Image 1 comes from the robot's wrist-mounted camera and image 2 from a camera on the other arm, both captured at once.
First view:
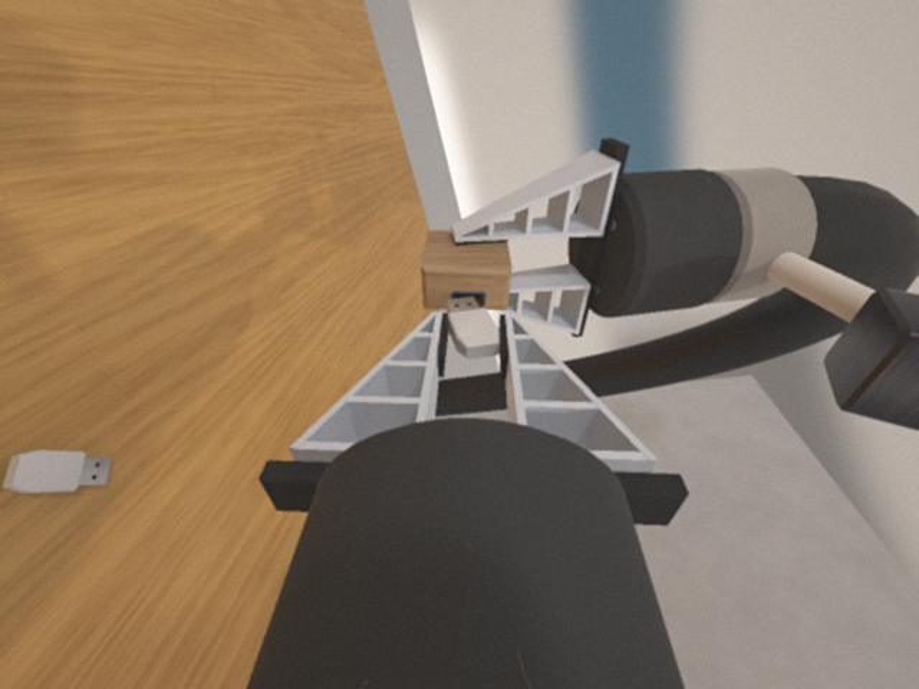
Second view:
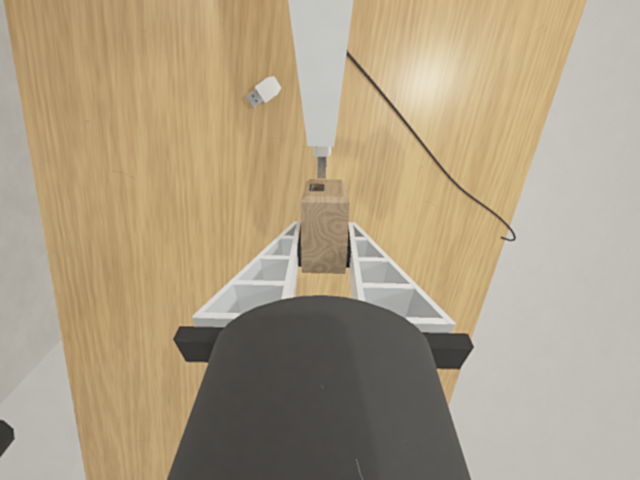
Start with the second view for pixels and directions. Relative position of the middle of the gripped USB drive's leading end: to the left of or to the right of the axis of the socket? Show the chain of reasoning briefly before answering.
Tip at (322, 172), socket at (317, 187)
Gap along the axis ≈ 6.3 mm
Pushed straight in, it lands at (321, 185)
Its miss has a component of 4.8 px right
Scale that way ≈ 2.0 px/mm
Offset = 4.8 / 2.0 = 2.4 mm
So: right
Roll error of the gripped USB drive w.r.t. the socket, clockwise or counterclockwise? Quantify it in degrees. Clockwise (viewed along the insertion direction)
1° clockwise
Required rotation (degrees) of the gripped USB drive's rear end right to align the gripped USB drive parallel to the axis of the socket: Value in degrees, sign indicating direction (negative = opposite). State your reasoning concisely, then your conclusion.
Tip at (322, 172)
10 mm back along its center line: (322, 153)
If it were straight, that would be at (322, 151)
The difference has a component of 0.1 px right
At about 2.1 px/mm, that's 0.1 / 2.1 = 0.0 mm
Its rear end leans asin(0.0 / 10) = 0° that way
So: 0
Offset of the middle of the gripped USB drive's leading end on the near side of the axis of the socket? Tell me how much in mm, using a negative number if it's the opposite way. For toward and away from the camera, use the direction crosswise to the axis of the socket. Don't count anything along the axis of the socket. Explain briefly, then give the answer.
The second view: tip at (322, 172), socket at (317, 187)
The first view: tip at (459, 302), socket at (468, 299)
Let g be the gap along the axis, d the offset away from the second view's camera, and s the offset to the right in the second view
s ≈ 2.4 mm
In the second view it looks 7.1 mm out along the axis: 0.97 g + 0.25 d = 7.1
In the first view it looks -3.8 mm across the axis (right is positive): -1.0 d - 0.01 s = -3.8
Solving: g = 6.3 mm, d = 3.8 mm
So: -3.8
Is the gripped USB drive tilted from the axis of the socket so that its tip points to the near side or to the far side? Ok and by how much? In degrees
16° to the far side
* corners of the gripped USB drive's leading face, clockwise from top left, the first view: (445, 299), (473, 296), (472, 305), (445, 308)
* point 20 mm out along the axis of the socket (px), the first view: (468, 326)
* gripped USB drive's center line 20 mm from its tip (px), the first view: (472, 329)
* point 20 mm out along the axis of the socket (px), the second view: (317, 144)
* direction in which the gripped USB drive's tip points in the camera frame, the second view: [-0.02, 0.75, 0.66]
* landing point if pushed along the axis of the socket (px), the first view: (459, 294)
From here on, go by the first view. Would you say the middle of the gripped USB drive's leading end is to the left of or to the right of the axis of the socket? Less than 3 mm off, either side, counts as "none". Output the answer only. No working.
left
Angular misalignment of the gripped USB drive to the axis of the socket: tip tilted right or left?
left
